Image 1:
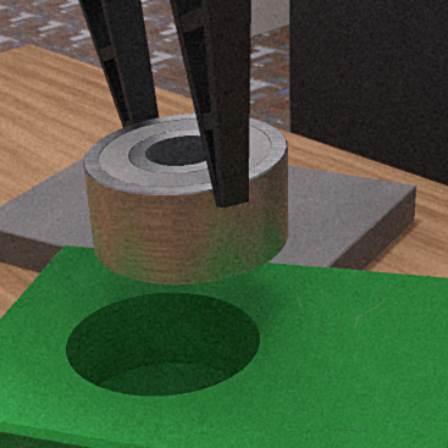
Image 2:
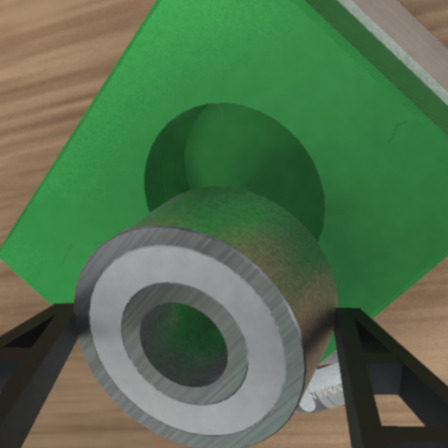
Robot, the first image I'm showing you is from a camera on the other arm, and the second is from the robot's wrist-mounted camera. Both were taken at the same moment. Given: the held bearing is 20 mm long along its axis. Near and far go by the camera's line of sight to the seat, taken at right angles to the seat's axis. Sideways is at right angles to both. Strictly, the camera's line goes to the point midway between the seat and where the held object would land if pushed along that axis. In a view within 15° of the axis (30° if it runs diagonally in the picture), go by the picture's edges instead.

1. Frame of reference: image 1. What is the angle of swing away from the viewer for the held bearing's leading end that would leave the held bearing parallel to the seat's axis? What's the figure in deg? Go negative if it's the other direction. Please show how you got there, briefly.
Leading end at [189, 236]
20 mm back along its center line: [183, 151]
If it were straight, that would be at [184, 151]
The difference has a component of 0.6 px toward the viewer
At about 1.76 px/mm, that's 0.6 / 1.76 = 0.3 mm
Its tail end leans asin(0.3 / 20) = 1° that way, so its leading end points away from the viewer
Final answer: -1

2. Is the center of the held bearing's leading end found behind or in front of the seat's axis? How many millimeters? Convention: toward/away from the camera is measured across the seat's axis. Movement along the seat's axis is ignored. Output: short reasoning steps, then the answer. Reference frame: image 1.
Image 1: leading end at [189, 236], seat at [161, 340]
Image 2: leading end at [232, 290], seat at [230, 199]
Let g be the gap along the axis, d the offset away from image 1's camera, and s the offset to the right in image 1
s ≈ 7.7 mm
In image 1 it looks 22.6 mm out along the axis: 0.85 g + 0.53 d - 0.01 s = 22.6
In image 2 it looks 13.6 mm across the axis (down is positive): 0.89 d + 0.46 s = 13.6
Solving: g = 19.6 mm, d = 11.3 mm
Final answer: behind, 11.3 mm

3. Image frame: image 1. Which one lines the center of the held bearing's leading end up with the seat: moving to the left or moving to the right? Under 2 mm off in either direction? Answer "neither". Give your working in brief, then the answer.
Leading end at [189, 236], seat at [161, 340]
Gap along the axis ≈ 19.7 mm
Pushed straight in, it lands at [193, 312]
Its miss has a component of 34.3 px to the right
Scale that way ≈ 4.43 px/mm
Offset = 34.3 / 4.43 = 7.7 mm
Final answer: left
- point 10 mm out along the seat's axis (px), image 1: [158, 301]
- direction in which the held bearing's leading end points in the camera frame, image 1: [0.14, 0.84, 0.52]
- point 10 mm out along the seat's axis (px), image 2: [212, 215]
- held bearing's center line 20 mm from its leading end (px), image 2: [184, 344]
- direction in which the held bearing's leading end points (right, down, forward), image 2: [0.30, -0.35, 0.89]
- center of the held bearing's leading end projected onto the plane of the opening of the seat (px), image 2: [265, 249]
